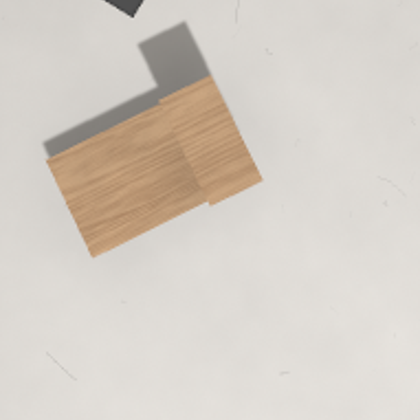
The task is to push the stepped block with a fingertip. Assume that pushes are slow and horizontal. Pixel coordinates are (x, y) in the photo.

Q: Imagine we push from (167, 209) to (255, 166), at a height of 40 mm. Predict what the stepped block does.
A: It slides, and turns counterclockwise by about 35° (seen from above).
